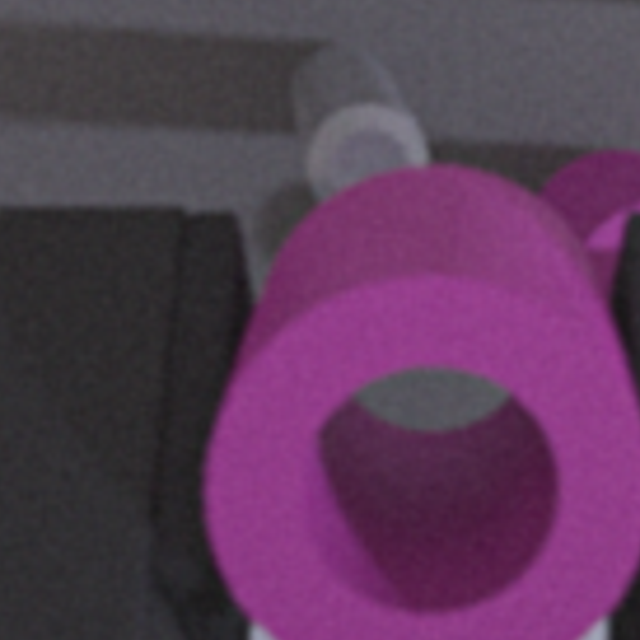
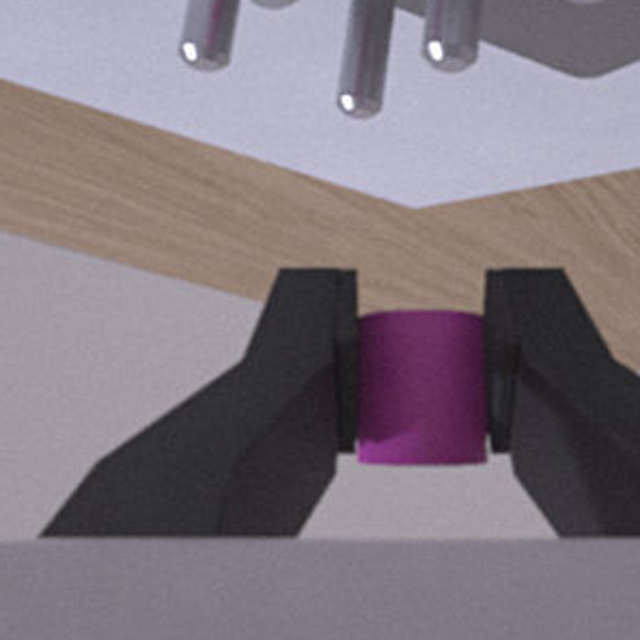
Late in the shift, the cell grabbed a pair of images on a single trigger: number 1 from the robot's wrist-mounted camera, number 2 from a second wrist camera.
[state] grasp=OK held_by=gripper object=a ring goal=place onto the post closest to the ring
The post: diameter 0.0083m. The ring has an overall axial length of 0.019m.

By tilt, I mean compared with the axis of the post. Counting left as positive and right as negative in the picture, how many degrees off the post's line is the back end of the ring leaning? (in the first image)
7°

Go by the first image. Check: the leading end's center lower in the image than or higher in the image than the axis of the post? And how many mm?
0.0 mm
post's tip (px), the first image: (369, 167)
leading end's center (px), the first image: (432, 333)
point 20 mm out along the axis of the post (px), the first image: (398, 245)
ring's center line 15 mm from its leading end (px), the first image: (431, 454)
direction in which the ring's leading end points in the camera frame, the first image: [-0.05, -0.13, 0.99]
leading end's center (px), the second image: (420, 316)
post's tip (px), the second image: (448, 65)
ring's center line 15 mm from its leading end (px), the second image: (421, 432)
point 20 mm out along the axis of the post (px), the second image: (433, 199)
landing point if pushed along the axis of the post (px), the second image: (448, 65)
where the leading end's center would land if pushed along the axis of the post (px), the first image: (369, 167)
